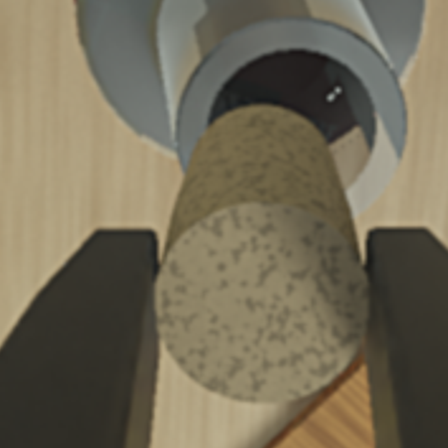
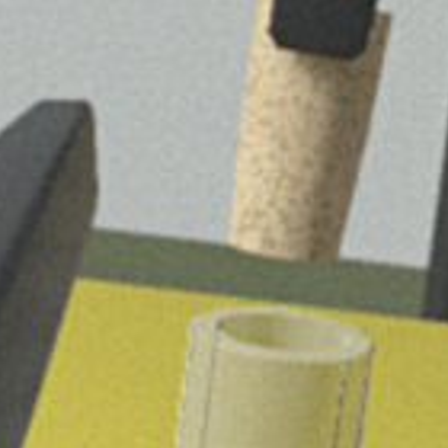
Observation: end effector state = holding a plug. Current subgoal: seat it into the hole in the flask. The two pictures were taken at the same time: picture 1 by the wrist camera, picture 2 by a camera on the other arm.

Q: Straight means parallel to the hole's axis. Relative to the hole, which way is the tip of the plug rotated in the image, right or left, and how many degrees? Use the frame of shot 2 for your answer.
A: Left, 2 degrees
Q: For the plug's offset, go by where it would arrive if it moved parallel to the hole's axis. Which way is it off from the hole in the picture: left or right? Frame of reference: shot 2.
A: Left
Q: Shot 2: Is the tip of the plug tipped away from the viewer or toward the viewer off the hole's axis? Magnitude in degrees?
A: toward, 6 degrees
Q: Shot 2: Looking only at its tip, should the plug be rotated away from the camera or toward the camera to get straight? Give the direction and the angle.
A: Away from the camera, 6°
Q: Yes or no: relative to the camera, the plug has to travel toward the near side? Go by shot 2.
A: Yes
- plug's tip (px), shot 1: x=261, y=176
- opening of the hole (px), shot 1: x=291, y=131
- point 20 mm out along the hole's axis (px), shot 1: x=314, y=200
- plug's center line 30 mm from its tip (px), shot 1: x=262, y=283
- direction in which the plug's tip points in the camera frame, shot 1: [0.02, -0.34, 0.94]
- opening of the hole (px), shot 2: x=283, y=331
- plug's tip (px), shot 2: x=283, y=251
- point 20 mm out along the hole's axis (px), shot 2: x=302, y=189
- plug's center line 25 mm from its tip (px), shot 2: x=313, y=73
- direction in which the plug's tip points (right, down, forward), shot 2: [-0.17, 0.98, 0.03]
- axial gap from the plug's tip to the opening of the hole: 10.2 mm
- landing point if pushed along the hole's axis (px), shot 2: x=273, y=322
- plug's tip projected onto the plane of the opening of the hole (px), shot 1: x=252, y=142
